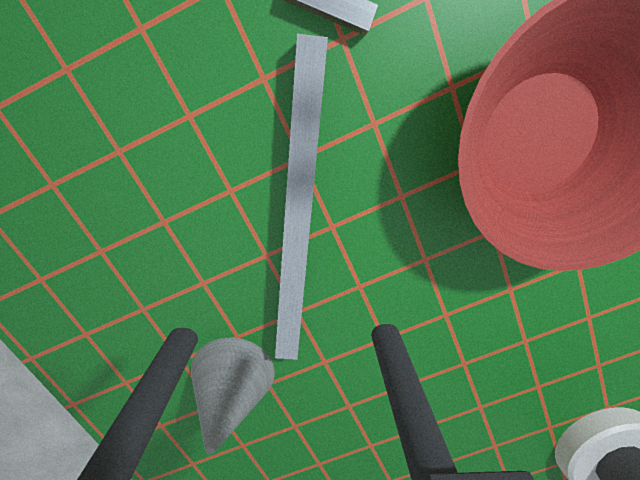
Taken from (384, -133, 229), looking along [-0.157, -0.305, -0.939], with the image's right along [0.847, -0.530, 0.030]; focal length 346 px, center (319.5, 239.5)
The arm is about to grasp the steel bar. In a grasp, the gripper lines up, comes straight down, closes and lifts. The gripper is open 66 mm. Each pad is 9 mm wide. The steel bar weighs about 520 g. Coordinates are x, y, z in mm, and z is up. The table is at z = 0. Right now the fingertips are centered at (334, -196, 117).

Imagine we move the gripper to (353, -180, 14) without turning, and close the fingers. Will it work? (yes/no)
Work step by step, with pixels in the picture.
Open fingertips: (255, 206) and (358, 205)
Their height above the table: 14 mm
Way in: clear.
The fingers overlap it by 5 mm from their tips.
Width at the pads: 16 mm
Once gripped, the pads press on it about 5° from head-on.
Weight: about 520 g
Center of mass: (297, 218), 10 mm horizontally from the middle of where it's gripped
The pads can hold that.
Answer: yes

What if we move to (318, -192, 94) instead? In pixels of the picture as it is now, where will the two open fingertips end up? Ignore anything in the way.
(180, 315) and (328, 312)

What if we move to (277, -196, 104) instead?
(105, 379) and (255, 375)
